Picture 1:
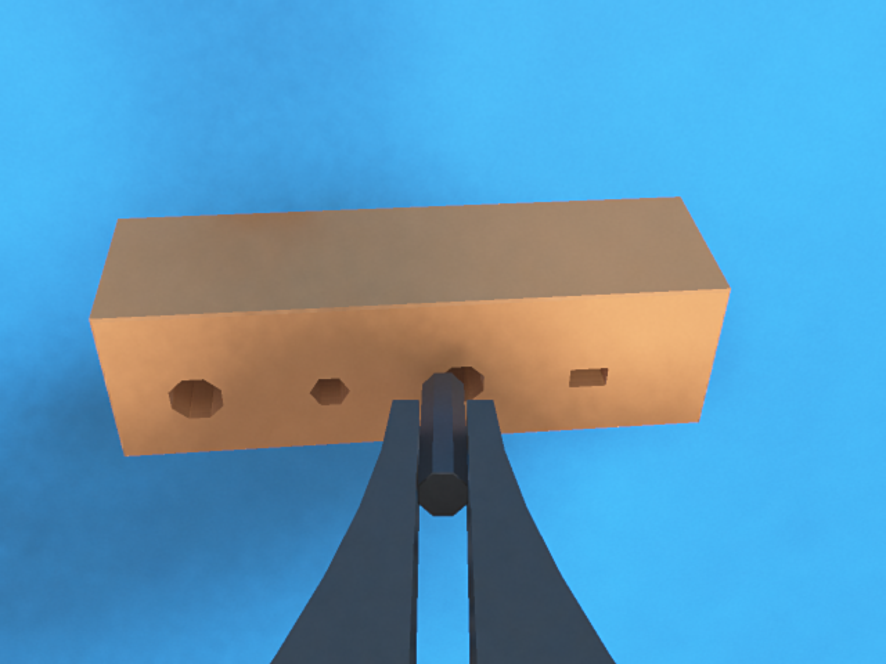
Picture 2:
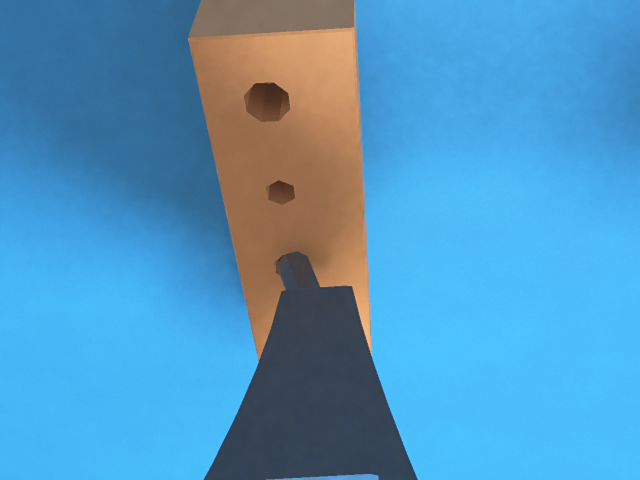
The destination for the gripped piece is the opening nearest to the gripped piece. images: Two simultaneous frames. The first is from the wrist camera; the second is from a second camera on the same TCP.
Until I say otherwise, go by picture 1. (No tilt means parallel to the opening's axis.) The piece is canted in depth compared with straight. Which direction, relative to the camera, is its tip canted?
Away from the camera

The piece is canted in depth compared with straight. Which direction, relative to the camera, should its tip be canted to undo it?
Toward the camera

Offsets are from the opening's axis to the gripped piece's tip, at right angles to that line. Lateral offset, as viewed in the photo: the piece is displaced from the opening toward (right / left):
Left

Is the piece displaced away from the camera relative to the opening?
No

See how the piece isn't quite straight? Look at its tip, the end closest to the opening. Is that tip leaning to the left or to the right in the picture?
Right

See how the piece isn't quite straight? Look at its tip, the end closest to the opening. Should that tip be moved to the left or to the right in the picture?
Left
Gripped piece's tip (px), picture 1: (442, 391)
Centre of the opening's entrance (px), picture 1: (460, 384)
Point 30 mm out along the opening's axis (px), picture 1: (485, 531)
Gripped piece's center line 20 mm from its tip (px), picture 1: (442, 453)
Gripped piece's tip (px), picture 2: (293, 264)
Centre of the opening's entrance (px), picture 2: (291, 267)
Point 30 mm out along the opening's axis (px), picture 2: (282, 380)
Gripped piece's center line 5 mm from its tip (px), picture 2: (298, 278)
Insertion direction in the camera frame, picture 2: [0.03, -0.67, 0.74]
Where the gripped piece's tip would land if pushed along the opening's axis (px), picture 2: (293, 257)
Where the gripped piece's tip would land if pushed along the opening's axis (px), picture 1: (441, 382)
